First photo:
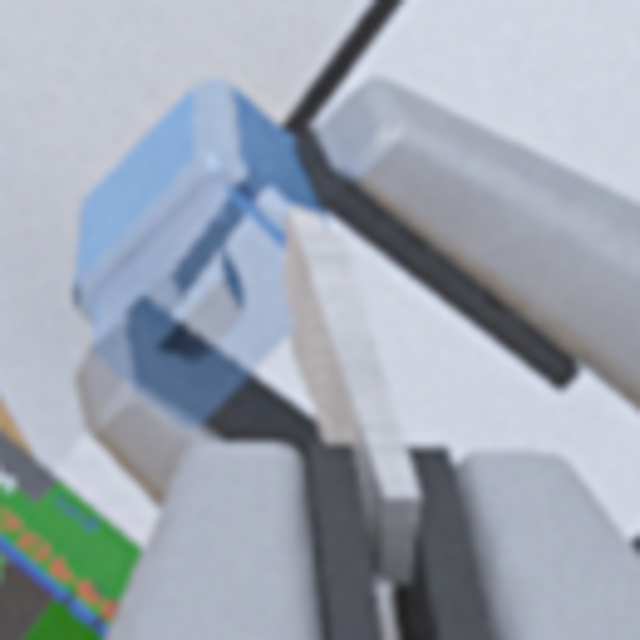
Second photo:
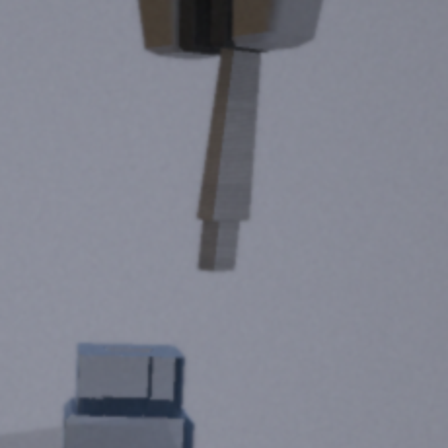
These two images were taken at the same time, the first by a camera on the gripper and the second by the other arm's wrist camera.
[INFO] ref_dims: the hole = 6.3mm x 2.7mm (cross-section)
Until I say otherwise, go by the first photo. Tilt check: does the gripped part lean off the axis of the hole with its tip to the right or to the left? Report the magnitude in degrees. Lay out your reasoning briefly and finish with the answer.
Tip at [301, 246]
30 mm back along its center line: [388, 507]
If it were straight, that would be at [338, 499]
The difference has a component of 49.2 px to the right
At about 21.83 px/mm, that's 49.2 / 21.83 = 2.3 mm
Its rear end leans asin(2.3 / 30) = 4° that way, so its tip points to the left
Final answer: Left, 4°

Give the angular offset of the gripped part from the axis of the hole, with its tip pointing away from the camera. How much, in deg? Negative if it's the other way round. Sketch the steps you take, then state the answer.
Tip at [301, 246]
30 mm back along its center line: [388, 507]
If it were straight, that would be at [338, 499]
The difference has a component of 13.3 px further from the camera
At about 19.21 px/mm, that's 13.3 / 19.21 = 0.7 mm
Its rear end leans asin(0.7 / 30) = 1° that way, so its tip points nearer to the camera
Final answer: -1

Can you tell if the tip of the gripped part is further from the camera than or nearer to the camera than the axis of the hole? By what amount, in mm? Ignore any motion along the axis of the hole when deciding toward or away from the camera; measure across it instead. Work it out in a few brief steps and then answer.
The first photo: tip at [301, 246], hole at [204, 327]
The second photo: tip at [217, 270], hole at [129, 349]
Let g be the gap along the axis, d the offset away from the first photo's camera, and s the offset to the right in the first photo
s ≈ 6.3 mm
In the first photo it looks -4.5 mm out along the axis: 0.42 g + 0.91 d - 0.05 s = -4.5
In the second photo it looks 10.3 mm out along the axis: 0.99 g - 0.13 d - 0.1 s = 10.3
Solving: g = 9.8 mm, d = -9.1 mm
Final answer: Nearer, 9.1 mm

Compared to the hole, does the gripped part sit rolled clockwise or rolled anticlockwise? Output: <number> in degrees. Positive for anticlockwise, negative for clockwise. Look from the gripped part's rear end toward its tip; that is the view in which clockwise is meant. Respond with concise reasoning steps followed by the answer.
Across its tip, its midline runs from [284, 246] to [319, 246]
Matched to the hole, that would run from [289, 235] to [314, 256]
So it's rolled about 41° anticlockwise
Final answer: 41

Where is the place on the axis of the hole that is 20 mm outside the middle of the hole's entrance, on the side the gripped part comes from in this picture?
[211, 479]

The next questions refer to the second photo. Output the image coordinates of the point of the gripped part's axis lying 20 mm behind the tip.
[235, 102]

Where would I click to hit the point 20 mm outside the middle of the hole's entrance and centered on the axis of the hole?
[135, 183]

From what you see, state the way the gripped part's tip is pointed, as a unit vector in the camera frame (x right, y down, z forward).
[-0.06, 0.97, 0.21]

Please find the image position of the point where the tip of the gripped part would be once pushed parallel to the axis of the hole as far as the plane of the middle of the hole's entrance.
[213, 348]

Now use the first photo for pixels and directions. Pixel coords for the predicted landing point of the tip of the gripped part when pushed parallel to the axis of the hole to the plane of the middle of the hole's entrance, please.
[292, 184]
